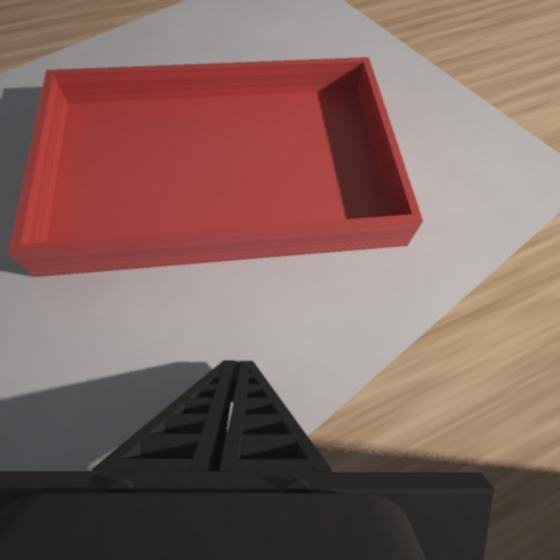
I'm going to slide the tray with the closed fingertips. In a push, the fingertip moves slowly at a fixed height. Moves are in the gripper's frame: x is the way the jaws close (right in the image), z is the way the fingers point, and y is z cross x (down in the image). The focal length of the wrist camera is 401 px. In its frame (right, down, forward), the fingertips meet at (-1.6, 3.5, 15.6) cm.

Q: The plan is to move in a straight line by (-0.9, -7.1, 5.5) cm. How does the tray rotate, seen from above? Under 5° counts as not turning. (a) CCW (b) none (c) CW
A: b
